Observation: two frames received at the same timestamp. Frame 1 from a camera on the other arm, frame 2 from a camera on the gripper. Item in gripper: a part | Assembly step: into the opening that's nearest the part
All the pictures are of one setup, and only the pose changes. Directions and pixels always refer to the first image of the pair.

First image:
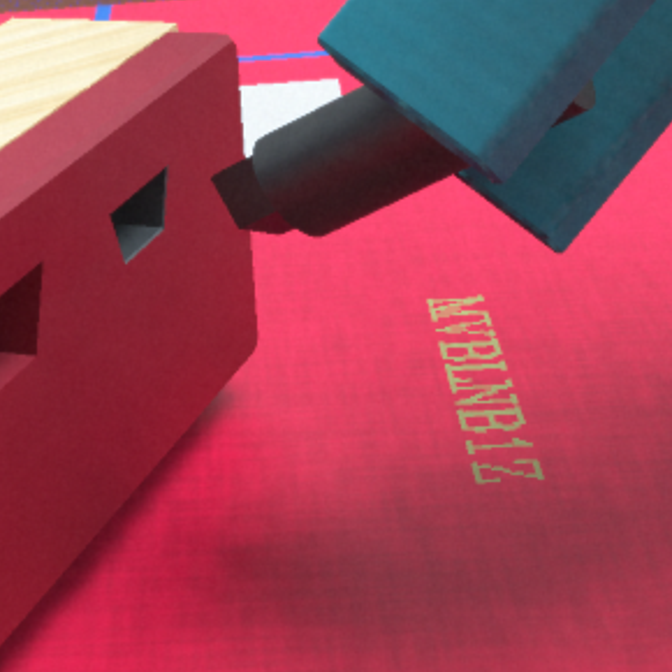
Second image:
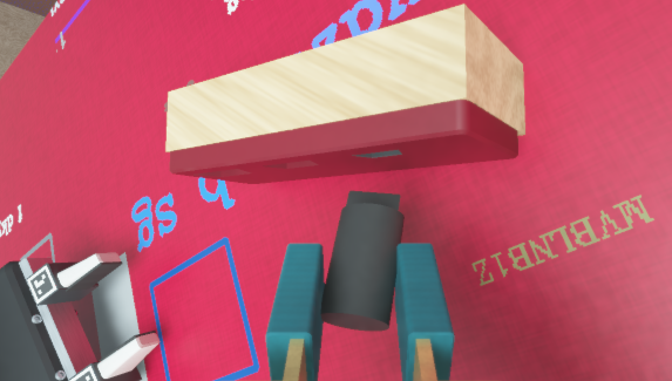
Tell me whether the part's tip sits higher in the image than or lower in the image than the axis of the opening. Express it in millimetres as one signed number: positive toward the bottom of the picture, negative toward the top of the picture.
-2.1

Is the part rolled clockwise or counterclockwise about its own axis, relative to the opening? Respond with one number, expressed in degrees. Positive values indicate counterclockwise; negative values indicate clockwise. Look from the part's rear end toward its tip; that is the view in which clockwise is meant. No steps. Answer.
-26
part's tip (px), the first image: [249, 208]
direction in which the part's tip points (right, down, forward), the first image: [-0.79, 0.43, 0.43]

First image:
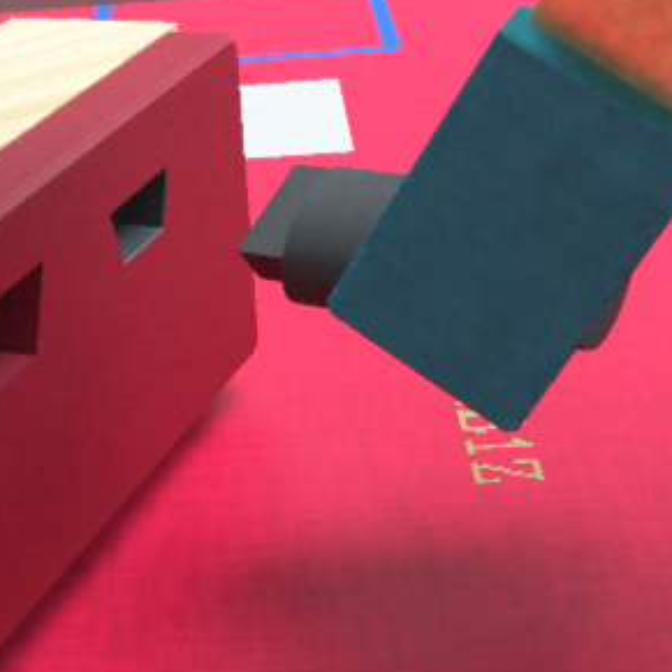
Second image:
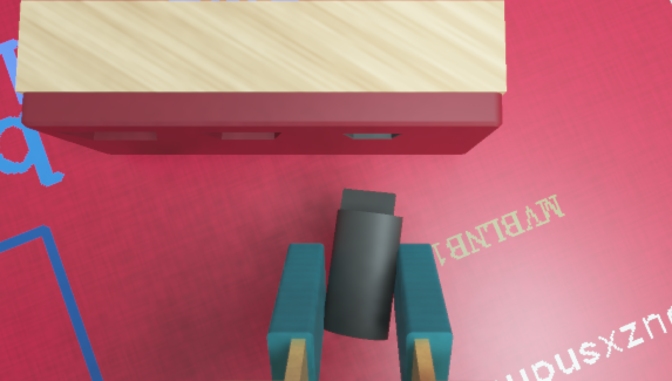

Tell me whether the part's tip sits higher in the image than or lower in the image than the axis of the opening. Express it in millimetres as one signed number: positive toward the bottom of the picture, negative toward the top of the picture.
-0.1

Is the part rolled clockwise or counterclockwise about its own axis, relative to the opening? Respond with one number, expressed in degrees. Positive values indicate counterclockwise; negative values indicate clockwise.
19
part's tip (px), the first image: [270, 227]
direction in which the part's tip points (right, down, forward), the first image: [-0.83, -0.09, 0.55]

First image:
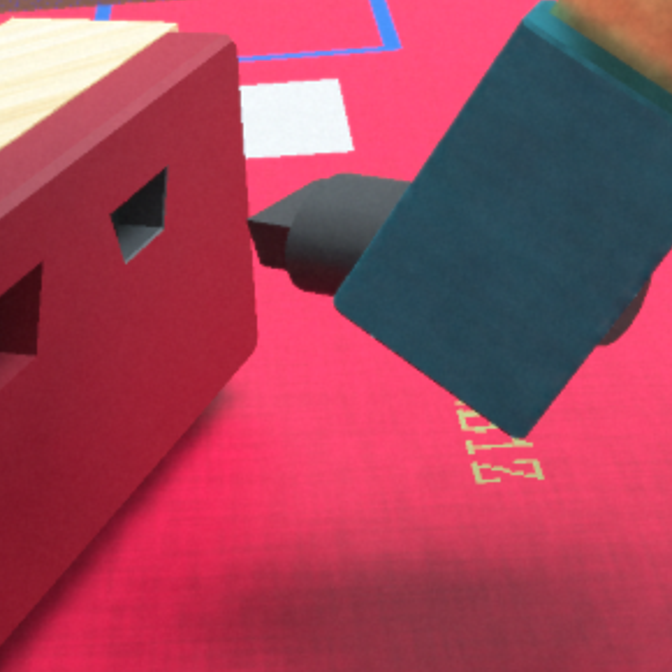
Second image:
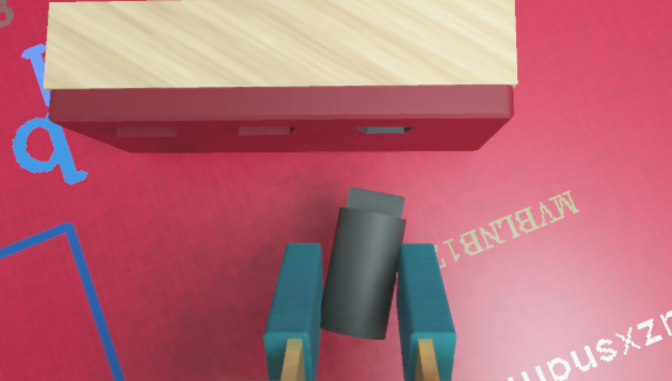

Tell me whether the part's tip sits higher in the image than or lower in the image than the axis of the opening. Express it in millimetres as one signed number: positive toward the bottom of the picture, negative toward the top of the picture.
-0.5

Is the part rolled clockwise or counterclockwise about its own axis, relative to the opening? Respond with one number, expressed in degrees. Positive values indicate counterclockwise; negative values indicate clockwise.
-2
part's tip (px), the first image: [282, 224]
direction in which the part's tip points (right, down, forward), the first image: [-0.80, -0.11, 0.60]

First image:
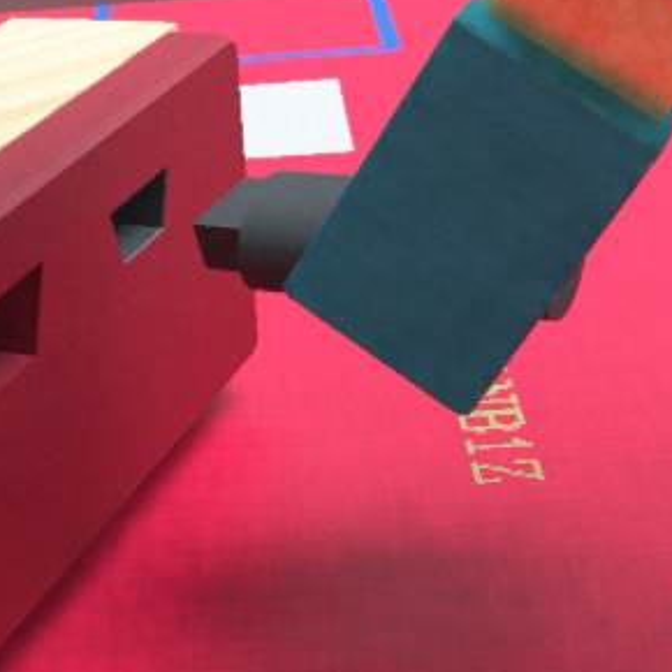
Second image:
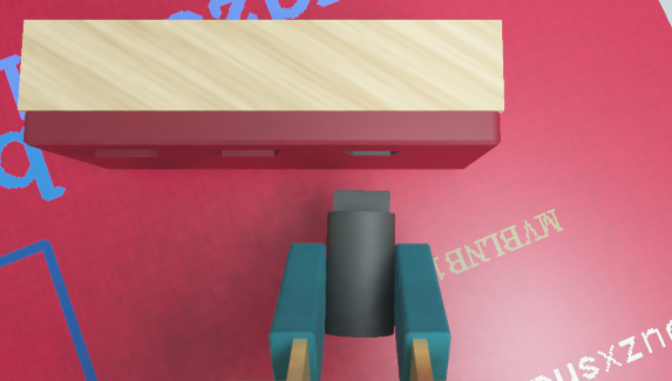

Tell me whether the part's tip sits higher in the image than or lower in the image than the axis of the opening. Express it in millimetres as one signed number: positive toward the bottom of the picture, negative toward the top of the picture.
0.2

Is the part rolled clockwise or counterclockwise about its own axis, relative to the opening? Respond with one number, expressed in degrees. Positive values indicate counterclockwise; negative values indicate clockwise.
0
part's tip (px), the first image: [220, 225]
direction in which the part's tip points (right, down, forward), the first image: [-0.88, -0.06, 0.46]

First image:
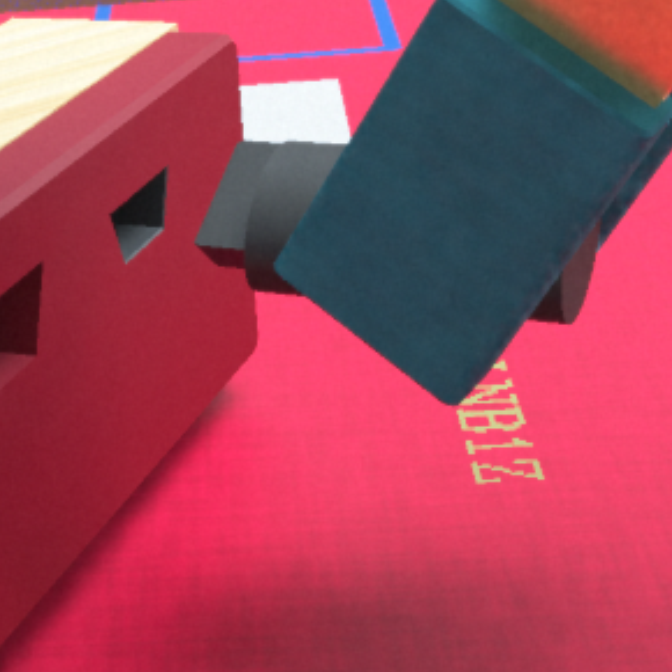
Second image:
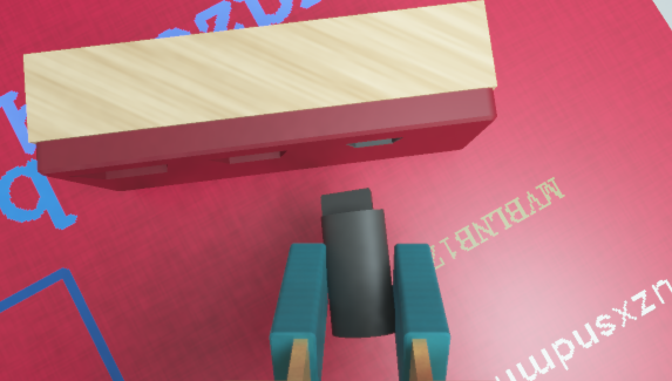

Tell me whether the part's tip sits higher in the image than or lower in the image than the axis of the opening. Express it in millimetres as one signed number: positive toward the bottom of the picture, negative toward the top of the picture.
-1.6

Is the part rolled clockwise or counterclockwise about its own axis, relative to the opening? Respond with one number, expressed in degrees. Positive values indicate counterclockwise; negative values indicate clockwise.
27
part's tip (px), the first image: [222, 210]
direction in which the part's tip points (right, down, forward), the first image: [-0.89, -0.06, 0.46]
